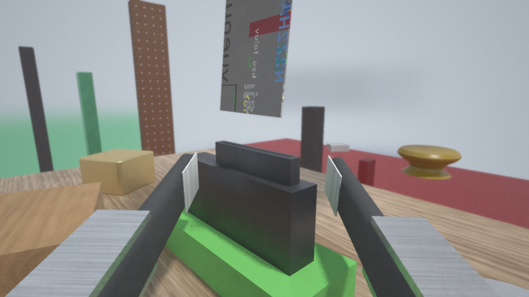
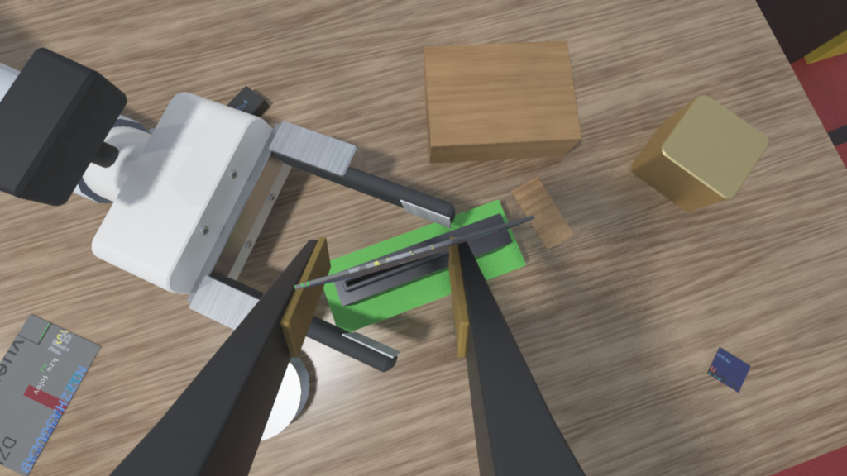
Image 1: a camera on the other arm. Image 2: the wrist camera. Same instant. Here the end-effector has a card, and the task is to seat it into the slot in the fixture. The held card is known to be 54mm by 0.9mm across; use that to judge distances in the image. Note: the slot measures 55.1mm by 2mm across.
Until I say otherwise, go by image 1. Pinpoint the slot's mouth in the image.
(252, 148)

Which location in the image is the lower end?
(246, 113)

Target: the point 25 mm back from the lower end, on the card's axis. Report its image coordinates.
(250, 64)

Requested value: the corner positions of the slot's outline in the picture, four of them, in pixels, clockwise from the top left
(220, 141), (223, 141), (292, 156), (289, 157)

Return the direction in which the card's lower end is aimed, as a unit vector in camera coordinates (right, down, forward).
[-0.08, 0.98, 0.16]

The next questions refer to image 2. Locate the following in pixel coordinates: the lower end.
(413, 259)

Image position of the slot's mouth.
(399, 264)

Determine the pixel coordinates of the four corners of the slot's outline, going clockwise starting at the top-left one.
(347, 281), (449, 243), (451, 247), (348, 285)

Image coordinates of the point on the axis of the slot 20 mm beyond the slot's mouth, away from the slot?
(397, 259)

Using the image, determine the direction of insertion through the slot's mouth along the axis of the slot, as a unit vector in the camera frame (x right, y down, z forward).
[-0.02, 0.17, 0.98]

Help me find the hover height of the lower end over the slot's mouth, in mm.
17.5 mm

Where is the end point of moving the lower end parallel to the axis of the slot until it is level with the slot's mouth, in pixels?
(413, 263)

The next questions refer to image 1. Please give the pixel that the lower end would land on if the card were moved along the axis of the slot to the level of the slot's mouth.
(247, 145)

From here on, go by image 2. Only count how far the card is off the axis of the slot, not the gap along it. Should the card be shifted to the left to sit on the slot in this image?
Yes

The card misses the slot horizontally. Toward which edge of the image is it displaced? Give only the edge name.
right

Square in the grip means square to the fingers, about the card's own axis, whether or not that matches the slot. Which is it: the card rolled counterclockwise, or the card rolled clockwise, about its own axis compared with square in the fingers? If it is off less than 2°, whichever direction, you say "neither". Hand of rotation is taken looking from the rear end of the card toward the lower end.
Counterclockwise

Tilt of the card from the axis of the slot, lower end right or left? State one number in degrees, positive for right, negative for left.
-1

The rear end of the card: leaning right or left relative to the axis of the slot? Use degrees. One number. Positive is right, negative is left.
1

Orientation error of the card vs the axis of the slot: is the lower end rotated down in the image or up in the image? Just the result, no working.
Up

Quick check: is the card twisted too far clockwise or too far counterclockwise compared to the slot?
clockwise

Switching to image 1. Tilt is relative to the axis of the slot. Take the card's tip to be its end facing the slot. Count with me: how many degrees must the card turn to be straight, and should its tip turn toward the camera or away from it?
3 degrees, away from the camera.

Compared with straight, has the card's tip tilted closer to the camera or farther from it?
Closer to the camera.
